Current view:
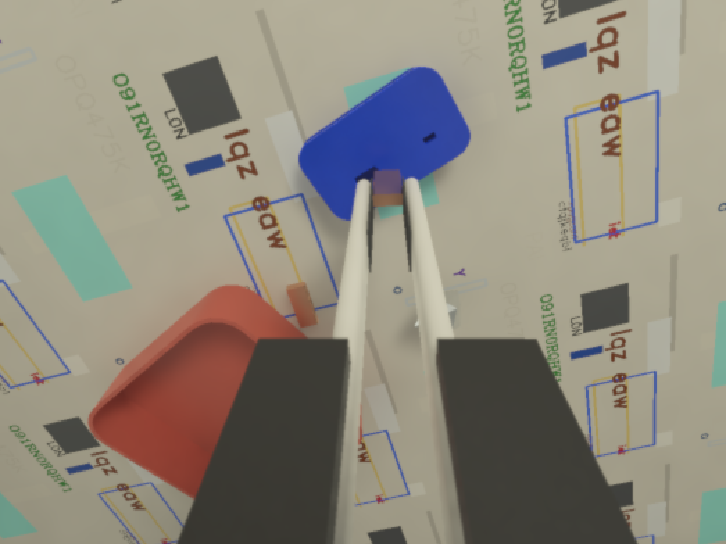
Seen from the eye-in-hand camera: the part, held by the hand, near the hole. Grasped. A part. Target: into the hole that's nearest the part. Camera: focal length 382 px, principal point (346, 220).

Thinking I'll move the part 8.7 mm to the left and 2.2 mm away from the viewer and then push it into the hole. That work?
No. Tilt the part's back end 6.6° to the right and 2.8° toward the viewer, pivoting on its tip. Roll it 29.6° anticlockwise, as seen from its back end. Then make that move, and slide it straight in.
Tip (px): (387, 175)
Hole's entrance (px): (367, 178)
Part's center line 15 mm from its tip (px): (387, 188)
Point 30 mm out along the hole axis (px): (372, 198)
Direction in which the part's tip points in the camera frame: [0.08, -0.45, 0.89]
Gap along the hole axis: 13.3 mm
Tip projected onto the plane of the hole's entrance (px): (384, 168)
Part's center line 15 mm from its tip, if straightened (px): (391, 185)
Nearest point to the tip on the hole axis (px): (369, 186)
